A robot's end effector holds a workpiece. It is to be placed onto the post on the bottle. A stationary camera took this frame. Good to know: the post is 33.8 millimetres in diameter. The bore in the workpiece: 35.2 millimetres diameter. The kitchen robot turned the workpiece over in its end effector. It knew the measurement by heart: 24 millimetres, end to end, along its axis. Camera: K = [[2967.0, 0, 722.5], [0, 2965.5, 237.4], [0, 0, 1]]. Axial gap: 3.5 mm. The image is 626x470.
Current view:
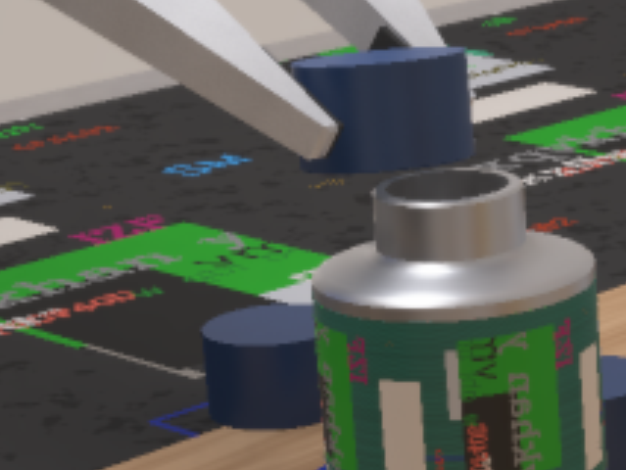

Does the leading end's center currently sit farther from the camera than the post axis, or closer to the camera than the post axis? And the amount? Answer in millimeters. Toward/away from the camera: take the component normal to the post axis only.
Hard to tell from this view: probably between 5.0 mm farther and 17.0 mm farther. I'd look again from closer, or from another side.

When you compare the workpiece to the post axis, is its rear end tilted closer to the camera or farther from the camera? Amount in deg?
farther, 6.7°

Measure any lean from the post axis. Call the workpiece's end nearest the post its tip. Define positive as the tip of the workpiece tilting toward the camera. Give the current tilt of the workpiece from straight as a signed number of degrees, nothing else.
6.7
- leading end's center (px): (388, 161)
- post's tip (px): (447, 185)
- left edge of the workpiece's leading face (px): (300, 169)
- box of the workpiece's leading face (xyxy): [300, 149, 475, 174]
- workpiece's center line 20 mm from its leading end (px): (379, 73)
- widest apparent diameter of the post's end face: 145 px
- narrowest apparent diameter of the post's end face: 34 px
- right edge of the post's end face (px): (520, 180)
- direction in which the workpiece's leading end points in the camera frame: [0.08, 0.99, 0.15]
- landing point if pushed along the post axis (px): (389, 176)
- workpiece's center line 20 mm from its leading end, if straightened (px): (381, 75)
